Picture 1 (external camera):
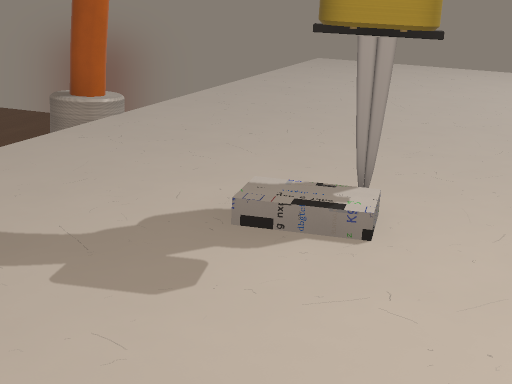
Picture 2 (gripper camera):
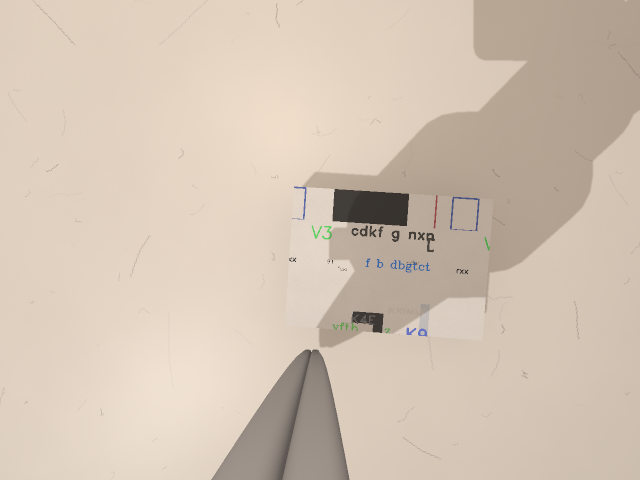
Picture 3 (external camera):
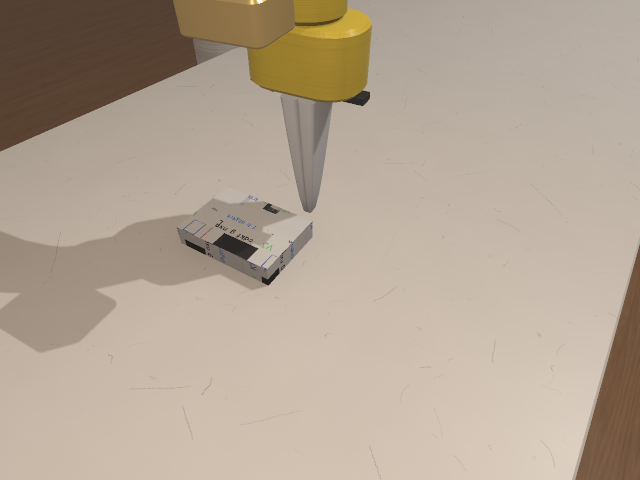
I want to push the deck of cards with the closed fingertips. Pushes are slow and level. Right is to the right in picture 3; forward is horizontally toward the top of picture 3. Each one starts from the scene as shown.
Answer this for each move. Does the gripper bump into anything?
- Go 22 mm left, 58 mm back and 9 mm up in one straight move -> Yes.
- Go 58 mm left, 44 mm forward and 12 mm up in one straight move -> No.
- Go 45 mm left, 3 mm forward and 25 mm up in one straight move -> No.
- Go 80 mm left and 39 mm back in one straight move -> Yes.
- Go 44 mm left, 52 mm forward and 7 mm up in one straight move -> No.
